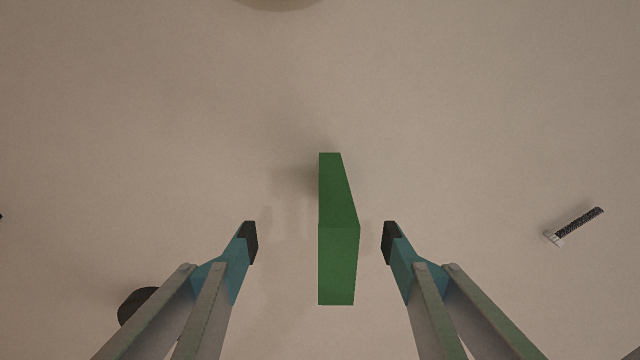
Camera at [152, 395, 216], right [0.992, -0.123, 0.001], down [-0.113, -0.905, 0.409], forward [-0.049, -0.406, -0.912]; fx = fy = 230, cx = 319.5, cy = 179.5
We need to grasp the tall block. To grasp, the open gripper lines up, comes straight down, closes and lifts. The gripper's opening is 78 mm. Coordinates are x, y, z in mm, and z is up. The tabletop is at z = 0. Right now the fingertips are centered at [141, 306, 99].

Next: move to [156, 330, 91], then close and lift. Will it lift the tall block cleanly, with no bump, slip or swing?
Yes.

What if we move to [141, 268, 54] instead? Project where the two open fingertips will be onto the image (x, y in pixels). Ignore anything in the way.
[280, 238] and [369, 238]

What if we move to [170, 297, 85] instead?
[306, 229] and [419, 229]
